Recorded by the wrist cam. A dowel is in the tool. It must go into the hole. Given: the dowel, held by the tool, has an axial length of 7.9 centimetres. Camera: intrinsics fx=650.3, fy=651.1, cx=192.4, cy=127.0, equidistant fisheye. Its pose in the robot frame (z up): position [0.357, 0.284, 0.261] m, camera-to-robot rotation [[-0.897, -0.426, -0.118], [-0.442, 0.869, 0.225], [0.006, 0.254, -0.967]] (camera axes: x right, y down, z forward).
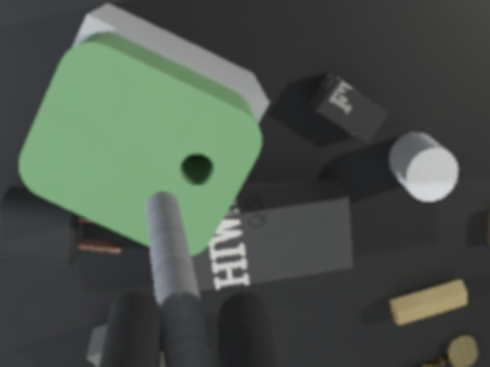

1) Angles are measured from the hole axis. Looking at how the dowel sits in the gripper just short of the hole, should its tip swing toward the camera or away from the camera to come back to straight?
Its tip should swing 5° away from the camera.
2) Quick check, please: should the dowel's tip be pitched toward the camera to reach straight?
No
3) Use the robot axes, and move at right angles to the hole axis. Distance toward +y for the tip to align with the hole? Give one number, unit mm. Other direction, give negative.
-6.0
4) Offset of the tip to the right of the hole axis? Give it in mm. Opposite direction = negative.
-9.3
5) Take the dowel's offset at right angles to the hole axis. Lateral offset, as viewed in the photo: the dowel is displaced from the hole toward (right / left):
Left
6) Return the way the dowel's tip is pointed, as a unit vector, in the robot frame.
[0.14, -0.03, -0.99]
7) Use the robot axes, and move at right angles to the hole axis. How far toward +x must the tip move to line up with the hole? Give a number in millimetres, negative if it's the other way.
-7.5
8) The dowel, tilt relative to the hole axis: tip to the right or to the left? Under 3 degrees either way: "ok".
left
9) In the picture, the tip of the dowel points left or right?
left
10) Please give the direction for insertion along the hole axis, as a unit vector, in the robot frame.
[0.00, 0.00, -1.00]
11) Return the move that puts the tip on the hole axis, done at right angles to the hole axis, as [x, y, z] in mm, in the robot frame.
[-7.5, -6.0, 0.0]
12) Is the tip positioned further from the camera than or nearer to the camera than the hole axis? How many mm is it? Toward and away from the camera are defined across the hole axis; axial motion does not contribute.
2.4 mm further
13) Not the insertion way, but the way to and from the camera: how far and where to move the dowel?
2.4 mm closer to the camera
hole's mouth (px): (197, 169)
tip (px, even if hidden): (162, 205)
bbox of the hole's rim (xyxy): [179, 153, 214, 185]
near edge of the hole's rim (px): (197, 153)
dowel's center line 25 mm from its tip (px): (170, 254)
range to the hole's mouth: 19.1 cm
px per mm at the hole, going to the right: 3.4
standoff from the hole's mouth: 23.1 mm
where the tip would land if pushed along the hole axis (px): (165, 176)
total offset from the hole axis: 9.6 mm
